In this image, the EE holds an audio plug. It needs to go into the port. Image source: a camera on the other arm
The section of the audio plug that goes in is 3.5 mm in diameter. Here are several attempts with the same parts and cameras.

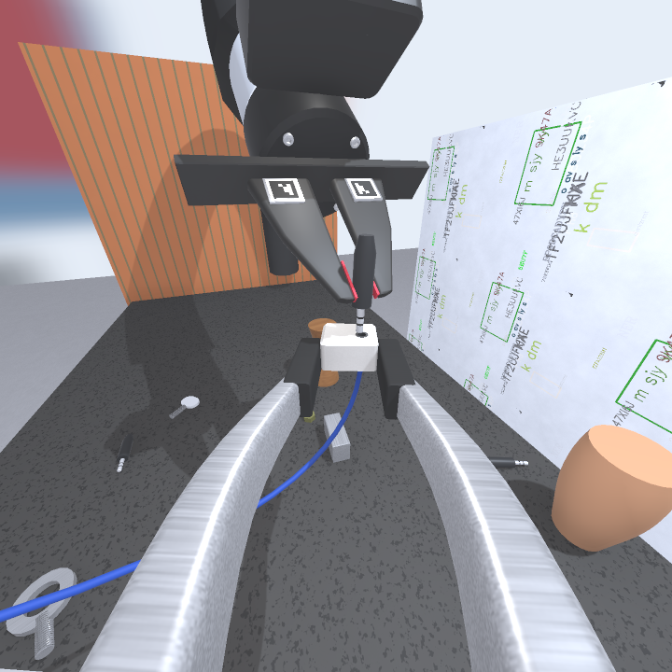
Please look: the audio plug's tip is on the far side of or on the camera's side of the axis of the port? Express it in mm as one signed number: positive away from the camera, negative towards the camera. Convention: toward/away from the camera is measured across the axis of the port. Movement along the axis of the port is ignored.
-0.7
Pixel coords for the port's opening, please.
[361, 334]
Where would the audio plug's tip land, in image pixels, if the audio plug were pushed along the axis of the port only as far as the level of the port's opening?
[359, 335]
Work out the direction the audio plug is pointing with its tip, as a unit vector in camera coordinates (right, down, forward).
[-0.03, 0.89, 0.46]

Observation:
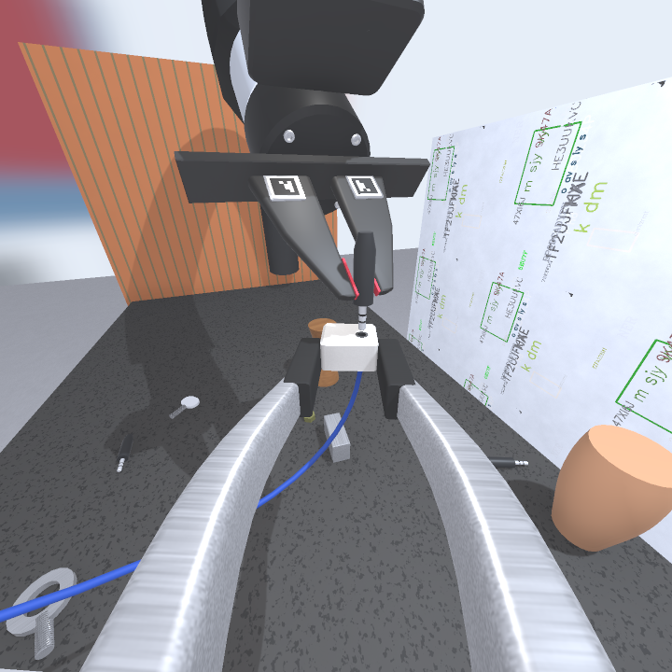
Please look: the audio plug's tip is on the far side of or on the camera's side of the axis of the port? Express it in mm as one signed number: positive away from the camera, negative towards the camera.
0.0
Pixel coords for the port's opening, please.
[361, 334]
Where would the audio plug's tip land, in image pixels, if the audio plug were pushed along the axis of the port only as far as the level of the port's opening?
[361, 334]
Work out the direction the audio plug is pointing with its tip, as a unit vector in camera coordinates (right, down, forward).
[0.01, 0.88, 0.47]

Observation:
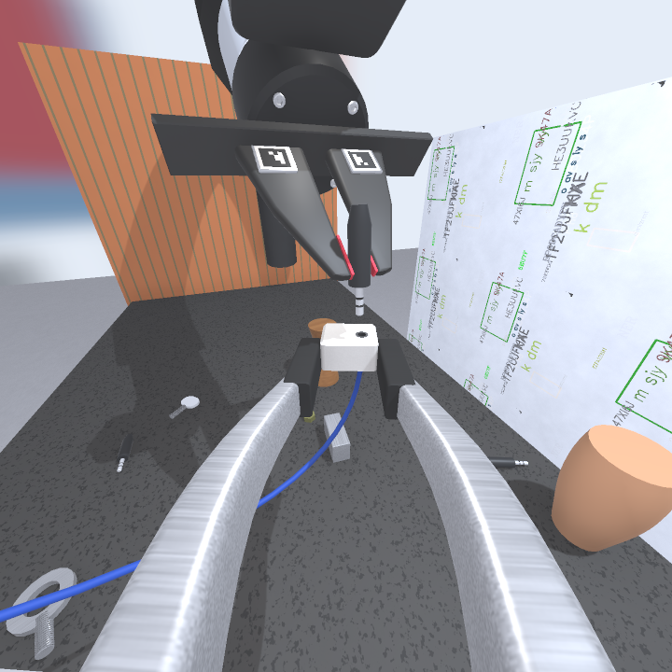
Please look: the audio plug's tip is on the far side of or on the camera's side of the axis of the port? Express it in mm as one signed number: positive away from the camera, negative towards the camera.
-5.7
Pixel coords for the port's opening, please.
[361, 334]
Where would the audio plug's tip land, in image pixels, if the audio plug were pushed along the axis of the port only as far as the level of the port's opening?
[358, 340]
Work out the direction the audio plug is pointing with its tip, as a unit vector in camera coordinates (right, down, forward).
[0.04, 0.89, 0.45]

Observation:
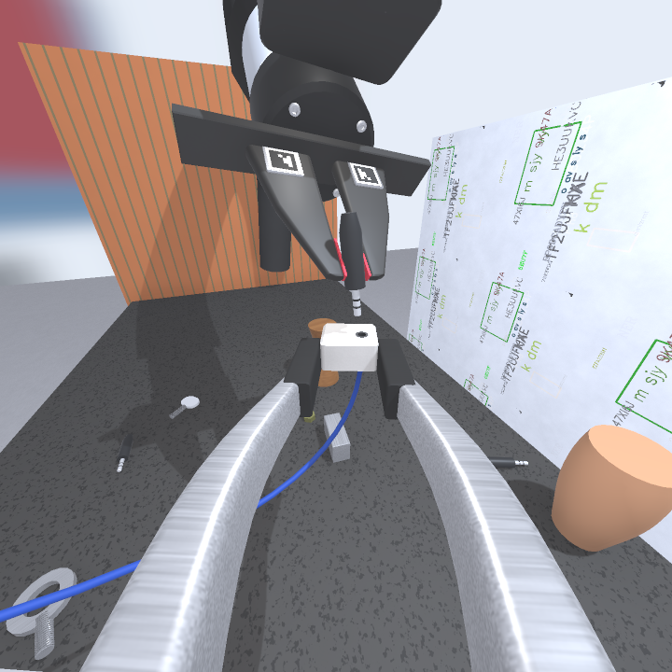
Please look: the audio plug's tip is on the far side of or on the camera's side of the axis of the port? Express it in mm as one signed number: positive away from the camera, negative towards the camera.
+0.1
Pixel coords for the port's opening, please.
[361, 334]
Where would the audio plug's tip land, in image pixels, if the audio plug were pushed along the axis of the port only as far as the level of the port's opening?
[357, 334]
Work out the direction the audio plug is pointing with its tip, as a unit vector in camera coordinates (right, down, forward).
[0.11, 0.89, 0.44]

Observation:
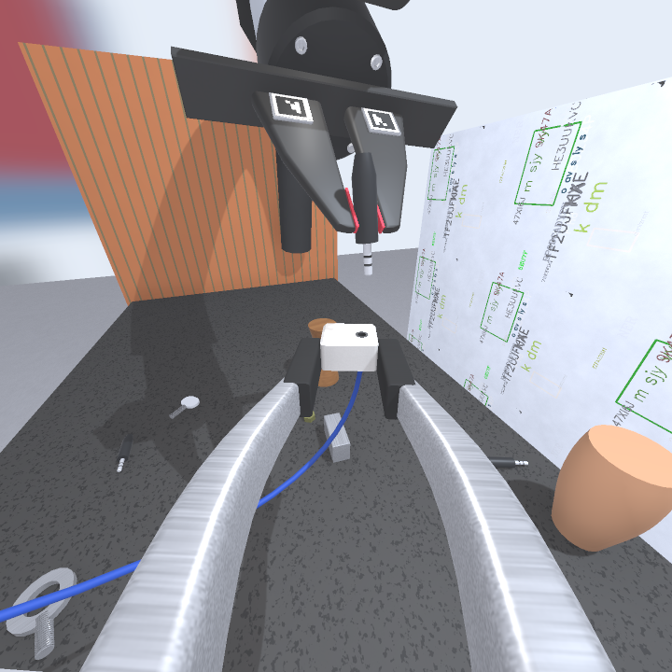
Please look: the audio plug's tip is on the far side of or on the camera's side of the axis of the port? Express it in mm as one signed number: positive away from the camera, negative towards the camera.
+0.6
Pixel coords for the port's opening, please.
[361, 334]
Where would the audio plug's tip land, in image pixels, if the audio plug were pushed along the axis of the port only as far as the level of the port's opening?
[365, 334]
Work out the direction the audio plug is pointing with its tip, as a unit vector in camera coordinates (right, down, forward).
[0.10, 0.89, 0.44]

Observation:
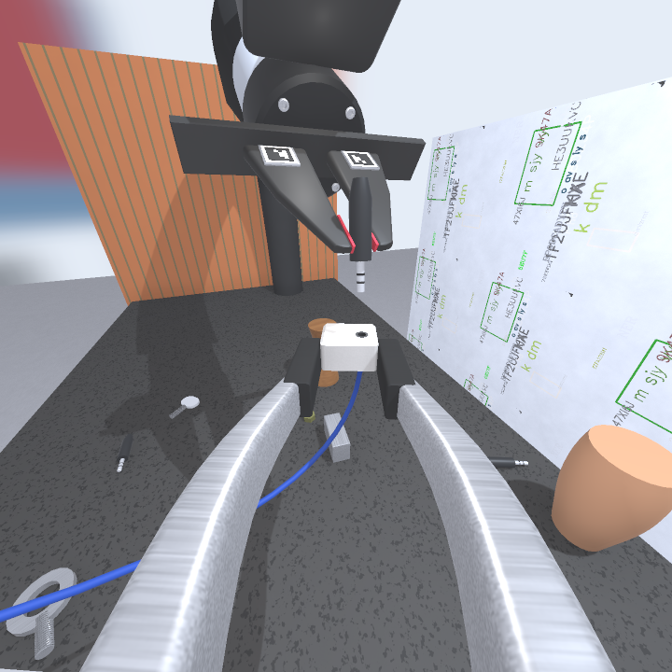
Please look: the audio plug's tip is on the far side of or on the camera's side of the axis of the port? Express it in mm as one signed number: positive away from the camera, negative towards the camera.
-1.2
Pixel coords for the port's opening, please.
[361, 334]
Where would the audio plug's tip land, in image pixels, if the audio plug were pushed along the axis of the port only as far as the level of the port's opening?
[359, 335]
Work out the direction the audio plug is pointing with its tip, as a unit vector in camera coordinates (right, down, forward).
[0.04, 0.93, 0.36]

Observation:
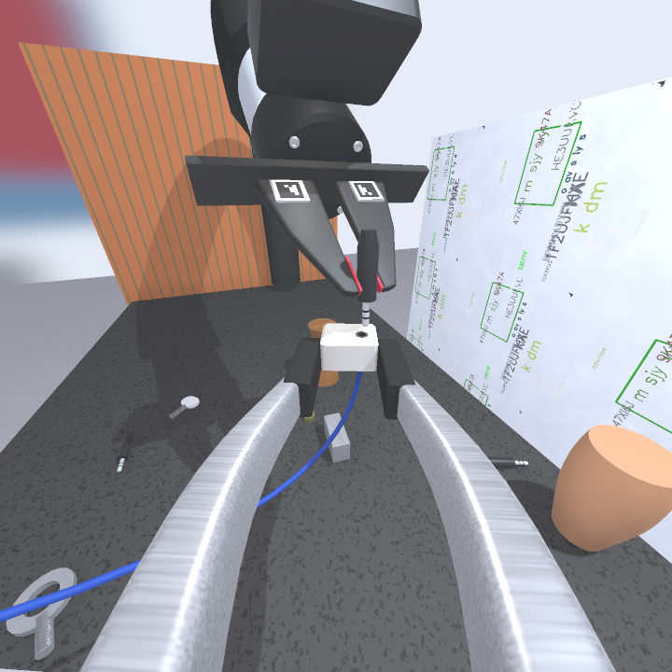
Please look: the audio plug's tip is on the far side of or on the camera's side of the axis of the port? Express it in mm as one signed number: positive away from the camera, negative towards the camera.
+2.9
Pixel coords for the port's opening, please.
[361, 334]
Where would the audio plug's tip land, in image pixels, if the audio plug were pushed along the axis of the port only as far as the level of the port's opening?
[365, 331]
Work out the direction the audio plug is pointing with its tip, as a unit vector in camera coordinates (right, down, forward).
[0.02, 0.88, 0.47]

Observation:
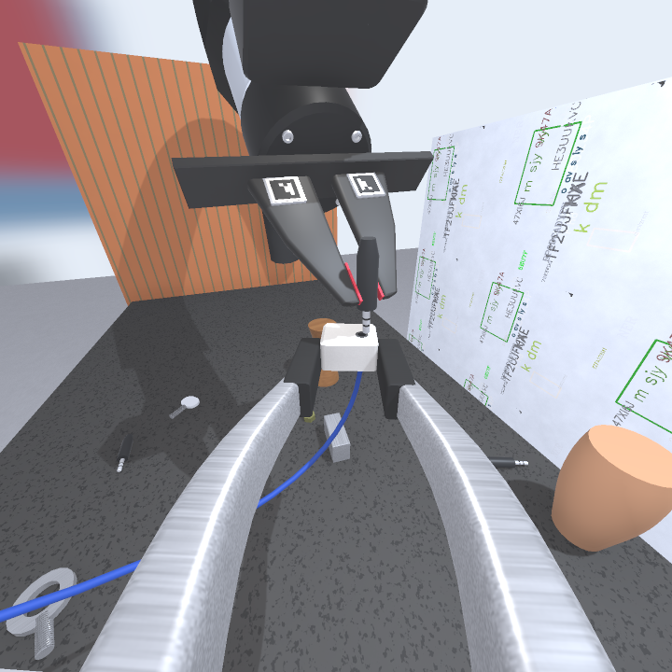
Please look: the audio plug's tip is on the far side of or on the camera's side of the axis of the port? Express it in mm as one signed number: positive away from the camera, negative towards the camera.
+0.7
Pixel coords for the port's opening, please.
[361, 334]
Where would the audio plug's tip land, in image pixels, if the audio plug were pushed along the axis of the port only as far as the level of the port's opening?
[365, 334]
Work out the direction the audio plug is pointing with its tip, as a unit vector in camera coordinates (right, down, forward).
[0.04, 0.85, 0.53]
